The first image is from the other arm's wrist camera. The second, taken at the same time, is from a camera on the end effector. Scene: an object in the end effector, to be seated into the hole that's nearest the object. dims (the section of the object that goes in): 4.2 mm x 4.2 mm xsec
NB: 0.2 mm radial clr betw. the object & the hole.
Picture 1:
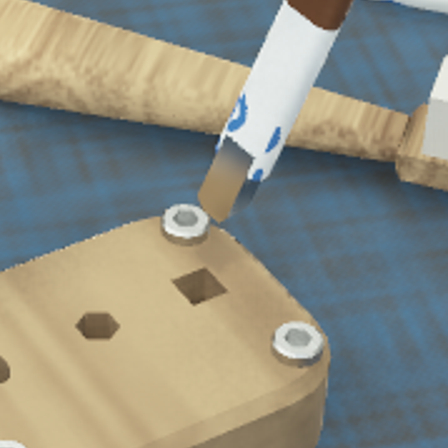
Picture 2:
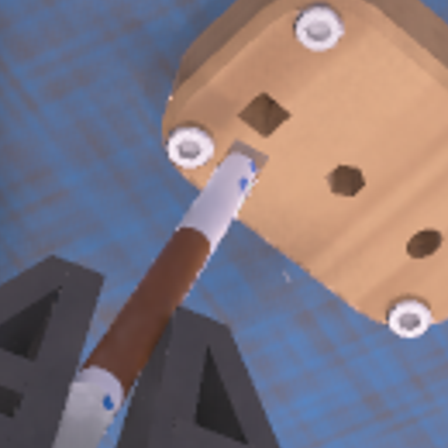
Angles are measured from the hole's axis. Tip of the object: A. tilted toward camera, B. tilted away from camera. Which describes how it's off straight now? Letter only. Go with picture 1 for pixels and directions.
A
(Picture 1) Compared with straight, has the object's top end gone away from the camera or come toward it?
Away
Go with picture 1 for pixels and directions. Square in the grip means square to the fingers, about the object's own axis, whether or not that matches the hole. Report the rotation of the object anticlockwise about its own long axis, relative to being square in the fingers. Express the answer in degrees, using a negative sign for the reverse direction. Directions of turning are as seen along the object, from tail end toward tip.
-1
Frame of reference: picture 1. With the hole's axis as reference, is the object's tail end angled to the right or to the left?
right
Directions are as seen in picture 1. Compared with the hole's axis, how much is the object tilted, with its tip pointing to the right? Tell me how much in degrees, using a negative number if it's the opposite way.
-16
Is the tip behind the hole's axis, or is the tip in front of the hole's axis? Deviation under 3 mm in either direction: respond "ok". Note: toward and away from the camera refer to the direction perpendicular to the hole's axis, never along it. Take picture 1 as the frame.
ok
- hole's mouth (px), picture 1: (199, 286)
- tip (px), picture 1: (217, 212)
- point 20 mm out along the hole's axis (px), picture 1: (210, 149)
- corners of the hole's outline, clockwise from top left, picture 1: (170, 280), (205, 266), (228, 291), (193, 305)
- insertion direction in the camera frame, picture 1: [-0.02, 0.78, 0.62]
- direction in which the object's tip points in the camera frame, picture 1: [-0.31, 0.75, 0.59]
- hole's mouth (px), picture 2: (264, 115)
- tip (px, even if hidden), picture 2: (247, 158)
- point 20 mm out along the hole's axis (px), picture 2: (244, 218)
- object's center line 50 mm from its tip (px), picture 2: (114, 366)
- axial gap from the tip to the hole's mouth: 10.7 mm
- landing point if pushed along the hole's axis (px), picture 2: (258, 106)
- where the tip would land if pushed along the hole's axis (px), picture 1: (211, 284)
